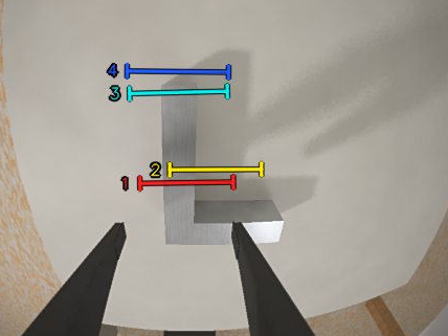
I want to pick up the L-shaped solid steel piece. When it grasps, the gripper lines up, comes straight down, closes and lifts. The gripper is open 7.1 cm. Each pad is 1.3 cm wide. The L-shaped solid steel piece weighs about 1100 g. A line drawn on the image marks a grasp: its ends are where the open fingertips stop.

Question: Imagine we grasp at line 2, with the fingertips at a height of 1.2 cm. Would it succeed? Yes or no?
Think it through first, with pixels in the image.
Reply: Open fingertips: (169, 169) and (261, 169)
Way in: a finger hits the L-shaped solid steel piece at (166, 190).
Answer: No
